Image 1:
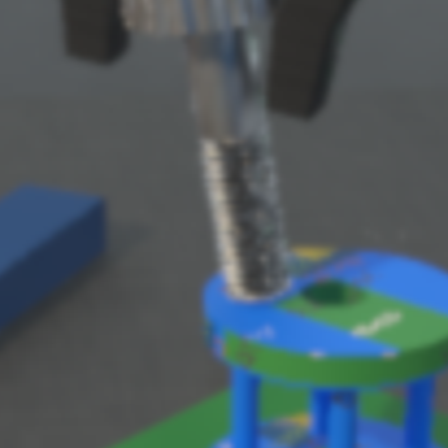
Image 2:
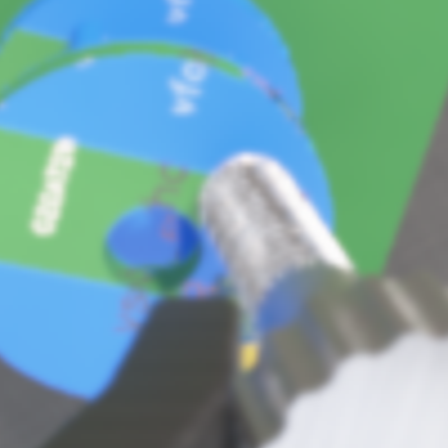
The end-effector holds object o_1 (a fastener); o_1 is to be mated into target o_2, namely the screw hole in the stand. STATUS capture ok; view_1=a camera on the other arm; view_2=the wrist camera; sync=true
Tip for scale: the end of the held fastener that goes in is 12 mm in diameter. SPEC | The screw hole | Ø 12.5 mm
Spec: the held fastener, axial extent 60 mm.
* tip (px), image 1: (259, 291)
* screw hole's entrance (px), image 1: (333, 293)
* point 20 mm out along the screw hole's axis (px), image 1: (338, 186)
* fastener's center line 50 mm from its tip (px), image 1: (213, 10)
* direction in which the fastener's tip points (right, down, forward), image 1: [0.15, 0.85, 0.50]
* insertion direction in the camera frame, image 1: [-0.02, 0.86, 0.51]
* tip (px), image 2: (245, 198)
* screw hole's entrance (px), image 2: (153, 251)
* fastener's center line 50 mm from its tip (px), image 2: (379, 423)
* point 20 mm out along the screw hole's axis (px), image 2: (153, 341)
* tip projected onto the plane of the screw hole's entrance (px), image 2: (244, 194)
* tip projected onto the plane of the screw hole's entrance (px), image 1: (259, 296)
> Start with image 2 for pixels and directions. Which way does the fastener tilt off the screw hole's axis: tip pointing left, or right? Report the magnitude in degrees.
left, 9°
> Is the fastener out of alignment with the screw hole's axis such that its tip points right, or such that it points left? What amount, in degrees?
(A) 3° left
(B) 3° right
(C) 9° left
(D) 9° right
C
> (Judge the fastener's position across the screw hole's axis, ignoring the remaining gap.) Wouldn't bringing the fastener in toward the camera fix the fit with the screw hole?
No
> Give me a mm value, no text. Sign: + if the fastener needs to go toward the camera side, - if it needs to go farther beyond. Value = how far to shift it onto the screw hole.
-6.8
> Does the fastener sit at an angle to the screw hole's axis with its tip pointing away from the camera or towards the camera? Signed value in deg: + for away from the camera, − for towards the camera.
3
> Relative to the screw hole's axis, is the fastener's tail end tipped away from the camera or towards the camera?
towards
